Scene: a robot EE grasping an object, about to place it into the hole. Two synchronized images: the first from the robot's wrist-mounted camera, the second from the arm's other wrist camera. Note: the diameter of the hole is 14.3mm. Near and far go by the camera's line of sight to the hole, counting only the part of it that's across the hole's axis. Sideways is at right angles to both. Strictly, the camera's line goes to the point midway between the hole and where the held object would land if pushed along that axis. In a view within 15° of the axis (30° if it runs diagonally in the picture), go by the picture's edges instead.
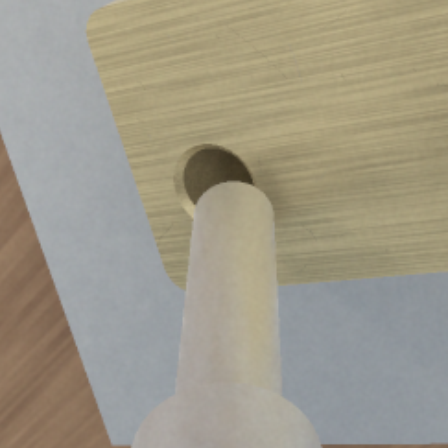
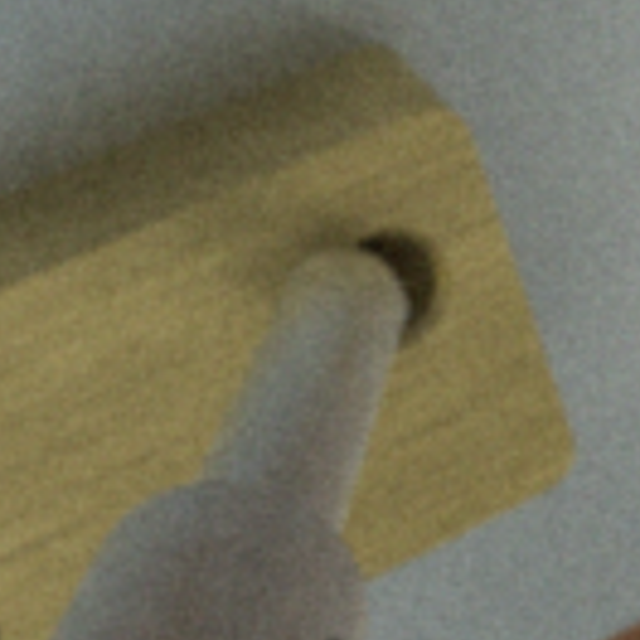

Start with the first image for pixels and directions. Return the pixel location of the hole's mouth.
[215, 187]
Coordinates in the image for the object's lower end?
[233, 212]
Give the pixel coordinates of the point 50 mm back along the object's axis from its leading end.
[228, 410]
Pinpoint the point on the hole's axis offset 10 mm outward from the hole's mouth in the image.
[190, 211]
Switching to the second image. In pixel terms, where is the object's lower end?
[347, 298]
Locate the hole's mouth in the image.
[383, 293]
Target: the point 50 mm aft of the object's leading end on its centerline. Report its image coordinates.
[252, 544]
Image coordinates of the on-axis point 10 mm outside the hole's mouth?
[406, 331]
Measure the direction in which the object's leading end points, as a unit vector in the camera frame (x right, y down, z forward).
[0.03, -0.24, 0.97]
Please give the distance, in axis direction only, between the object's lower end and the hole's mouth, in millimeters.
3.8 mm
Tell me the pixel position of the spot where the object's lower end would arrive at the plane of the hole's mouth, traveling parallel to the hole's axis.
[339, 284]
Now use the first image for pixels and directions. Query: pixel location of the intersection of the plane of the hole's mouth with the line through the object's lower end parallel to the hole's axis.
[242, 203]
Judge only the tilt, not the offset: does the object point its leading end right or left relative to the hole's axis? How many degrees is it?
left, 19 degrees
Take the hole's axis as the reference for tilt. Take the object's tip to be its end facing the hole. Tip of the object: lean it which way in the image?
Right
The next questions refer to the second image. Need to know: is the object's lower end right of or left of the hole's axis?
left
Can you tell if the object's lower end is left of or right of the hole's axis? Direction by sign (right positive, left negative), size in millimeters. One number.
-3.9
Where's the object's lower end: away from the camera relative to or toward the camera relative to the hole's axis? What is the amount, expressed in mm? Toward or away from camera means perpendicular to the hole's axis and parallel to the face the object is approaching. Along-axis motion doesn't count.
toward, 4.2 mm
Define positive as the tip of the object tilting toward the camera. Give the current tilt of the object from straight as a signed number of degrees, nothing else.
-13
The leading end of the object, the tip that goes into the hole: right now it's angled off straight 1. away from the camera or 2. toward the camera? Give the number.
1
